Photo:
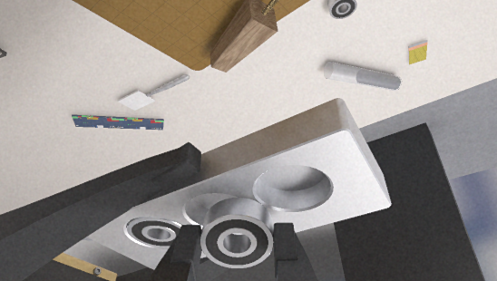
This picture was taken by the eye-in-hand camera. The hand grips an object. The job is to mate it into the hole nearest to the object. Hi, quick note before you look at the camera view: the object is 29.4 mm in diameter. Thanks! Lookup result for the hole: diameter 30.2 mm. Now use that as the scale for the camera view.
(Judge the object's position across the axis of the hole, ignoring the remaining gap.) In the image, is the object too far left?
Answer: No
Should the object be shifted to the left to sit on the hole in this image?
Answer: Yes
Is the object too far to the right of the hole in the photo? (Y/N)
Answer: Y
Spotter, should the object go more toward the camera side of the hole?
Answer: No
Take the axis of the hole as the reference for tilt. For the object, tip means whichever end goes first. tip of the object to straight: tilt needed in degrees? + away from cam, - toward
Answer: -18°
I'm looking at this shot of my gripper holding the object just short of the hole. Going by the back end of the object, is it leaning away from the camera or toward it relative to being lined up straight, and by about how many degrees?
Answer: Toward the camera, 18°
